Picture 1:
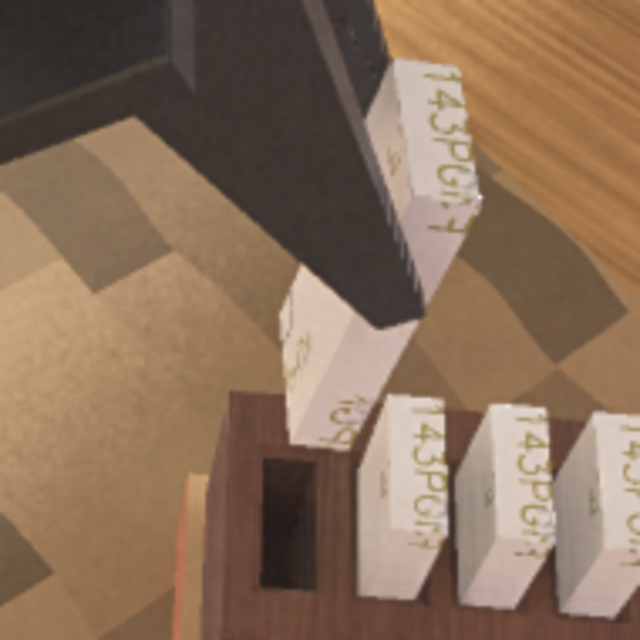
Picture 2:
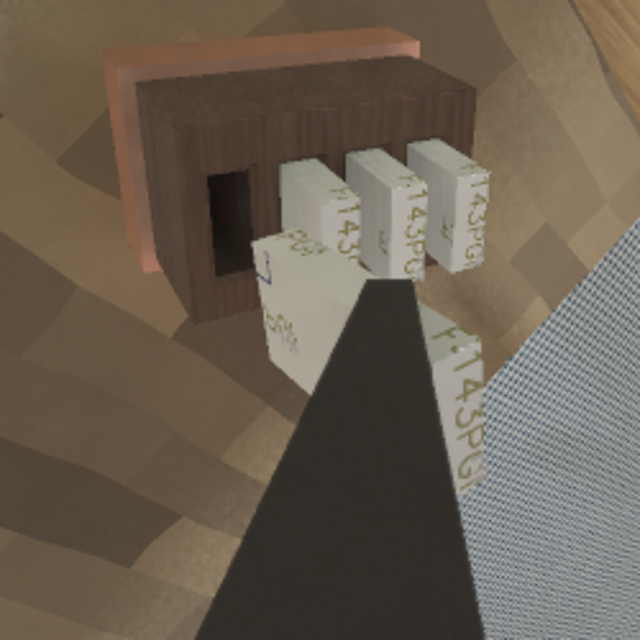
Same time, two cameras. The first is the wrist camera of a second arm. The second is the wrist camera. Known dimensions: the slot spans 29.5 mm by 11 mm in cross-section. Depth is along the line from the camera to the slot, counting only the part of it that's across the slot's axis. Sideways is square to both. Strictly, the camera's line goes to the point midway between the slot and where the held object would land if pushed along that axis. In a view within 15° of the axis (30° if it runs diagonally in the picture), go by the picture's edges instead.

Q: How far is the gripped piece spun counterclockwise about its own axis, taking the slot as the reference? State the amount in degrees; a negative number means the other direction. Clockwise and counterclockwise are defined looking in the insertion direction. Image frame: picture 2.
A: +3
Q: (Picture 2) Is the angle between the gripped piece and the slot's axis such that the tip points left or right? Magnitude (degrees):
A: 9° left
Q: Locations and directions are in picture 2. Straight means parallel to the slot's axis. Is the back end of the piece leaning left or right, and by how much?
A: Right, 9°
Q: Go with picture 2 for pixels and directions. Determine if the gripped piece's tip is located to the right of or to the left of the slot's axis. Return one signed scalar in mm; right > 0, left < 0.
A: -1.0
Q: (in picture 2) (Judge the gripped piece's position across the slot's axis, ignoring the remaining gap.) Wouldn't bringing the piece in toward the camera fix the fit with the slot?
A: No
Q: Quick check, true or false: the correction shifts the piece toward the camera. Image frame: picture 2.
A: False
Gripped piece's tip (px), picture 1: [313, 381]
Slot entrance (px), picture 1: [290, 518]
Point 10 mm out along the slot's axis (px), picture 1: [299, 492]
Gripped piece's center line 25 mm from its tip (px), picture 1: [358, 287]
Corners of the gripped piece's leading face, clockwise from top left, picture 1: [279, 315], [335, 322], [348, 451], [289, 444]
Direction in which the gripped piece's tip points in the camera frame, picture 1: [-0.15, 0.53, 0.84]
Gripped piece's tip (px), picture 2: [282, 294]
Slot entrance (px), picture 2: [234, 227]
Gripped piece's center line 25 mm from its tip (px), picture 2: [344, 340]
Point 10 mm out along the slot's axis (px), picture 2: [247, 243]
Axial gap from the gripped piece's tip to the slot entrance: 42.5 mm
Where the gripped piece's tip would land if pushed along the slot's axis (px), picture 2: [222, 217]
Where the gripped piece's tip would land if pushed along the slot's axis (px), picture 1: [275, 501]
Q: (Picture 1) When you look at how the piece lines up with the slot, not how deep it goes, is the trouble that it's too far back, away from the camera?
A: Yes
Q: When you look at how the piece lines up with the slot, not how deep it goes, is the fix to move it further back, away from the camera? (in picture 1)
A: No
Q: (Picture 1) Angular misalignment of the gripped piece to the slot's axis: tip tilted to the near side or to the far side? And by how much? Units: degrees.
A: 7° to the near side
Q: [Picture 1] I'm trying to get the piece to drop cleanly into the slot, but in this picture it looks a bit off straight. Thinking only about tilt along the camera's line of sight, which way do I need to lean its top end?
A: Toward the camera
